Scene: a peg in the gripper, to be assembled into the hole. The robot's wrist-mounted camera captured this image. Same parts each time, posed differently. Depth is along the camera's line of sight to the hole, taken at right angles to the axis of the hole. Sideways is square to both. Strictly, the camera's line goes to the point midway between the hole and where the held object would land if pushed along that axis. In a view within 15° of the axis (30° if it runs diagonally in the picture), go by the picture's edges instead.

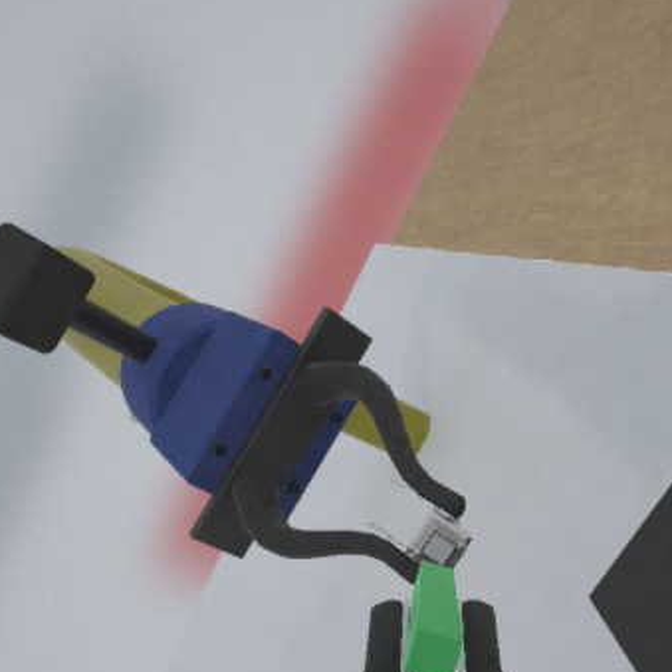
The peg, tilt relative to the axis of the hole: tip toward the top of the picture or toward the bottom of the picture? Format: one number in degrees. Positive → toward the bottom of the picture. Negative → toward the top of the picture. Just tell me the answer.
0.0
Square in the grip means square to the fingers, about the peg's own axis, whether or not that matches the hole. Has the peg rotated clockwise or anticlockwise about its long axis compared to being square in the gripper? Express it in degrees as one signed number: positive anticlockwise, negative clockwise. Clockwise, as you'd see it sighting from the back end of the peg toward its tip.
-16.8
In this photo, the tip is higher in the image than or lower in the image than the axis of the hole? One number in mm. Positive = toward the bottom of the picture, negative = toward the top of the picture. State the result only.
+2
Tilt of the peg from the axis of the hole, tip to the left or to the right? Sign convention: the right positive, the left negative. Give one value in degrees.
0.0
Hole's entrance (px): [439, 553]
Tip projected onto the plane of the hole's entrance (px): [432, 560]
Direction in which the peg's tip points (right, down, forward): [0.01, -0.08, 1.00]

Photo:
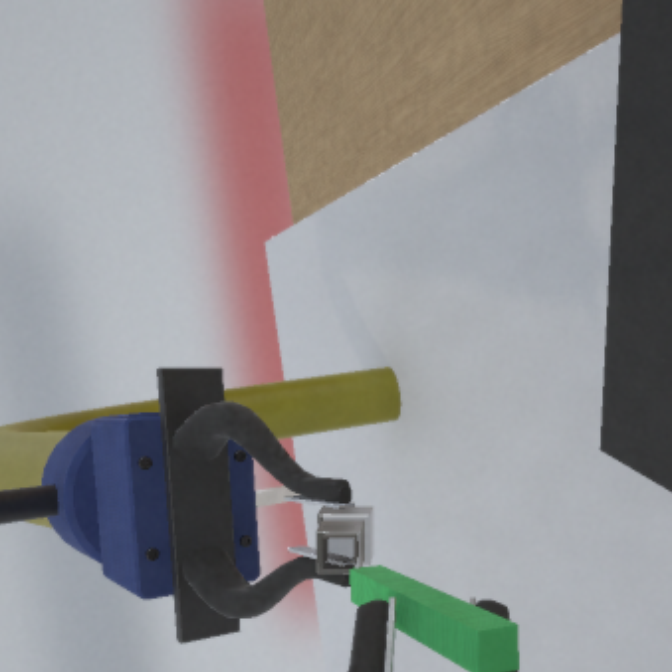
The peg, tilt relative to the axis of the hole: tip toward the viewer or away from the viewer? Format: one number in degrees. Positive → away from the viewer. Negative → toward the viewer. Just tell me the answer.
+14.7
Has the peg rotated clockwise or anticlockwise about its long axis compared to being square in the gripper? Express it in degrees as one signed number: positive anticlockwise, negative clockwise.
+1.2
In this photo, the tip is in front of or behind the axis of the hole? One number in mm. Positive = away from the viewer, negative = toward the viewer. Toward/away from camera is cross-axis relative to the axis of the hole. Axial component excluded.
0
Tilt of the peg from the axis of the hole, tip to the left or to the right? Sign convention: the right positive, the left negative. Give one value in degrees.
-23.1
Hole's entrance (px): [337, 553]
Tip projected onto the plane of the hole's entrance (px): [370, 566]
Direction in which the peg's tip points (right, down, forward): [-0.44, -0.07, 0.90]

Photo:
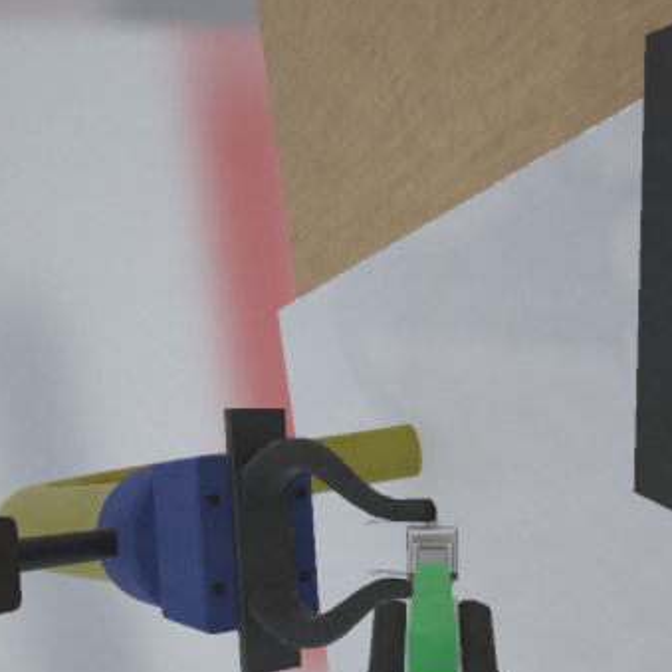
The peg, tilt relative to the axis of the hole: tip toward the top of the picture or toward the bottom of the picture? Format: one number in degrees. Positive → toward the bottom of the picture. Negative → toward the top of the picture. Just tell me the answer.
0.0
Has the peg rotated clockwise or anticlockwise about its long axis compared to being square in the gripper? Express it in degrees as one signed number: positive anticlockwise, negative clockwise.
0.0
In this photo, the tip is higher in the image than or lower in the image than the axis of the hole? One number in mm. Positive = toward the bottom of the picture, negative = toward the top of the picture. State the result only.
0
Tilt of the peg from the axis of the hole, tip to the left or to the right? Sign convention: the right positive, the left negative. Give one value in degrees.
0.0
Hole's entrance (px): [432, 565]
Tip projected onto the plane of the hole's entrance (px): [432, 565]
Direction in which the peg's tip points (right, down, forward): [0.01, -0.08, 1.00]

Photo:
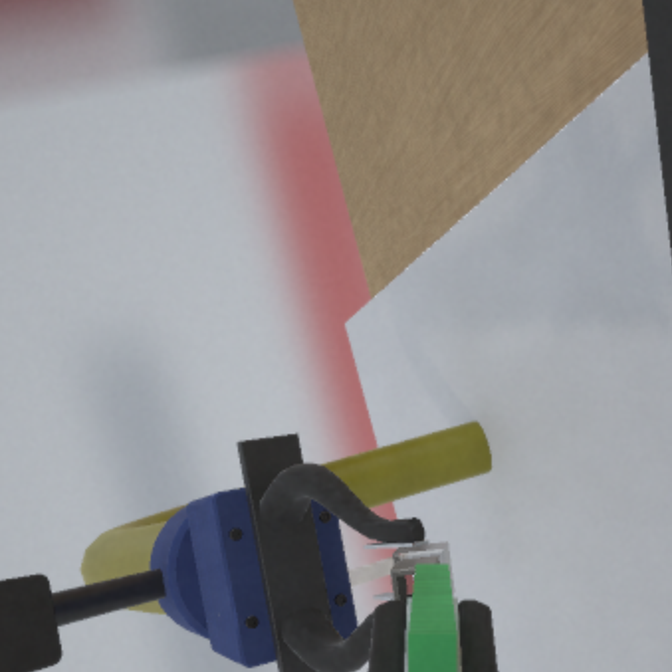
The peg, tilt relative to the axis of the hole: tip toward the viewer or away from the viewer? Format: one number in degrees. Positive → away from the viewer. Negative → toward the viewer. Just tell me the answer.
+4.1
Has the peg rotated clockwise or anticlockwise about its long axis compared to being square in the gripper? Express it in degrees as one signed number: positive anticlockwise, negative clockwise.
0.0
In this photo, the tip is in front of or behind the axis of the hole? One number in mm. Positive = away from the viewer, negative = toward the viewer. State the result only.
-6
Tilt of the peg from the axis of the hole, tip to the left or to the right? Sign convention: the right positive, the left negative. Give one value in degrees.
-5.5
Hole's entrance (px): [414, 590]
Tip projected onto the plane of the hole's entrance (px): [436, 572]
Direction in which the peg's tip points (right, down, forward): [0.01, -0.08, 1.00]
